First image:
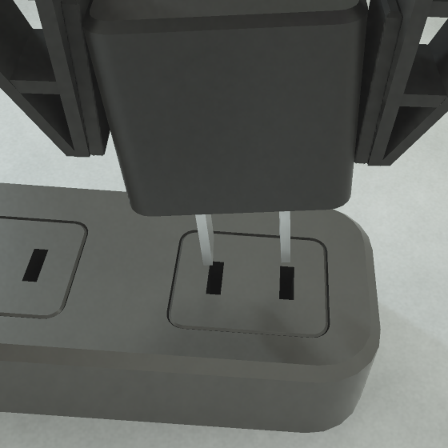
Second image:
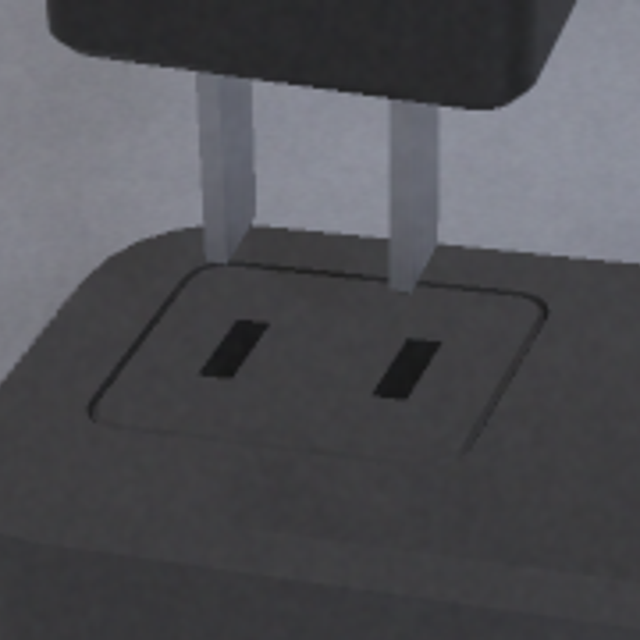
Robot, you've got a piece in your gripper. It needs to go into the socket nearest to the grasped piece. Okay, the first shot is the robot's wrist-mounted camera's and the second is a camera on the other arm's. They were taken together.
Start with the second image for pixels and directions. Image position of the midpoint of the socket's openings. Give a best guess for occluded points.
(319, 358)
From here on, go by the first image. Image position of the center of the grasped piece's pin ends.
(247, 250)
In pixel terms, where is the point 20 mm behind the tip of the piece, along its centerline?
(239, 158)
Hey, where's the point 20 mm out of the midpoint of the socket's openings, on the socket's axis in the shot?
(256, 199)
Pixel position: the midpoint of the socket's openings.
(251, 280)
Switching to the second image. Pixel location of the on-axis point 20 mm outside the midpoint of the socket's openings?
(287, 87)
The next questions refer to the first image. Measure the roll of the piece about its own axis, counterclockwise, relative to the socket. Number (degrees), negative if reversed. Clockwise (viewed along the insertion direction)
3.5
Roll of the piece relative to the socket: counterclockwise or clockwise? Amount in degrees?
3.5° counterclockwise
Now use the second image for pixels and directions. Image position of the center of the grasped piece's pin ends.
(322, 256)
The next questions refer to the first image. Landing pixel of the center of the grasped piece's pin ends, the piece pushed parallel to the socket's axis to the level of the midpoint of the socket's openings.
(245, 280)
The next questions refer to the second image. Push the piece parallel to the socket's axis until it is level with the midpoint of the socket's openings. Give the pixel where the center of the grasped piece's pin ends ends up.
(334, 359)
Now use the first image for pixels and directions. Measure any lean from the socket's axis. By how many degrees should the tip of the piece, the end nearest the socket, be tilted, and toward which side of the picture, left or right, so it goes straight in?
5.4° to the left
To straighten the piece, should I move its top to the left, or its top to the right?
Top to the right
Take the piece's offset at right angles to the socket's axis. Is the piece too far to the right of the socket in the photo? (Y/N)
N
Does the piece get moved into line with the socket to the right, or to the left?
right
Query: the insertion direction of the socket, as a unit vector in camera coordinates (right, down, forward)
[-0.05, 0.67, 0.74]
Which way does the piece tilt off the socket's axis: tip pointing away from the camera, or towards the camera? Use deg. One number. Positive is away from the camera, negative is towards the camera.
-0.9
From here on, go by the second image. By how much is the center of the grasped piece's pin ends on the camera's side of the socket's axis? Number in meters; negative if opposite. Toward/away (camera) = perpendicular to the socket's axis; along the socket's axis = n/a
0.0003
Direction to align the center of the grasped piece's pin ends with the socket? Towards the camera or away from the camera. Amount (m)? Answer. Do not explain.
0.0003 m away
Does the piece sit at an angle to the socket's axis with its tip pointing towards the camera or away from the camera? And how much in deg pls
3.0° away
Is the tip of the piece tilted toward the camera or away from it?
away
